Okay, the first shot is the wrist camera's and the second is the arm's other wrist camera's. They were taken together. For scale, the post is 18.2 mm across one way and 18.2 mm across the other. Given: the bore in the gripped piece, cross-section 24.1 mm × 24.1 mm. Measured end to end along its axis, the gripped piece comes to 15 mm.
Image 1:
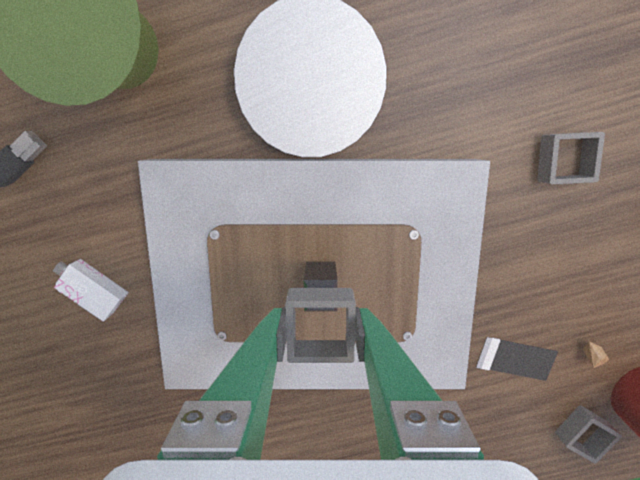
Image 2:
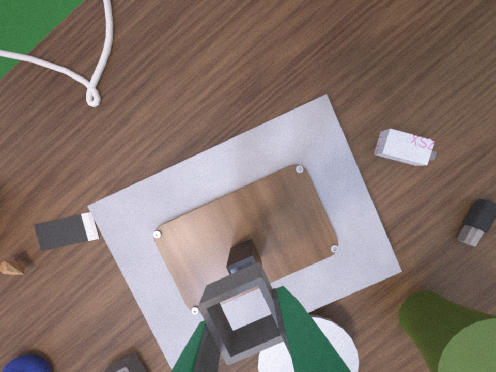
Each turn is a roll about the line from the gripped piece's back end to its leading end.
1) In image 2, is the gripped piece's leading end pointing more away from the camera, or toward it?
away
